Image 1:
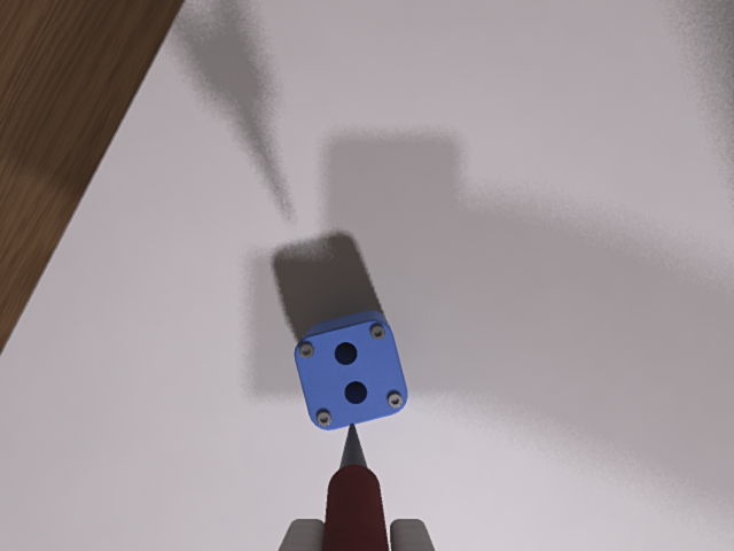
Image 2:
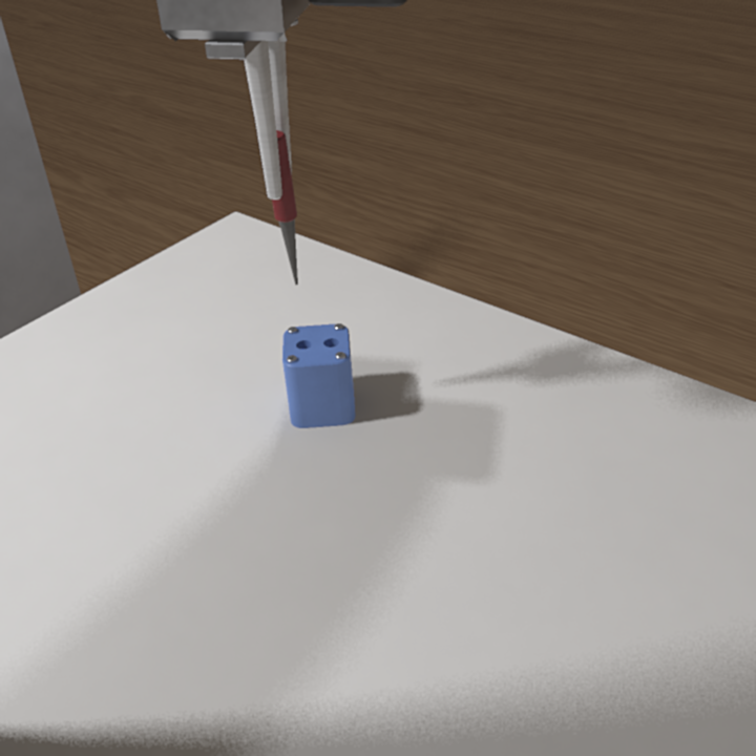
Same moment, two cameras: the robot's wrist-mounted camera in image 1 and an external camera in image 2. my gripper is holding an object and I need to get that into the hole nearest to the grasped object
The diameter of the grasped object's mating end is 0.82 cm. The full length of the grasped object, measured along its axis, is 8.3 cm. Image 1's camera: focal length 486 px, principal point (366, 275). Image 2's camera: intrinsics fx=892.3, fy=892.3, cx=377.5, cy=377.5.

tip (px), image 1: (352, 425)
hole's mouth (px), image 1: (355, 392)
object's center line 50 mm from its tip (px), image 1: (354, 514)
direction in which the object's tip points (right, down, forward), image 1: [-0.04, -0.03, 1.00]
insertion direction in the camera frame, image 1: [-0.01, -0.01, 1.00]
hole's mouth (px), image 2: (303, 344)
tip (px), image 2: (296, 284)
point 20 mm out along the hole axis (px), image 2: (300, 314)
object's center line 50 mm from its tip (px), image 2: (283, 198)
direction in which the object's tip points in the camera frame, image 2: [0.07, 0.77, 0.63]
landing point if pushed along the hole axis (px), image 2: (303, 344)
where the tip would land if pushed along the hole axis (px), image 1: (354, 393)
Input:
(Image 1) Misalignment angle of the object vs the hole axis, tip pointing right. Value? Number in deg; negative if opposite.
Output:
-2
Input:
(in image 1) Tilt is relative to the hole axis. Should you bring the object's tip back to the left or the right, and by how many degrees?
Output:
The right, 2°
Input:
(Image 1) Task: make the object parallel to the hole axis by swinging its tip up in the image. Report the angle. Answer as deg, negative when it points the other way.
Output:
-1
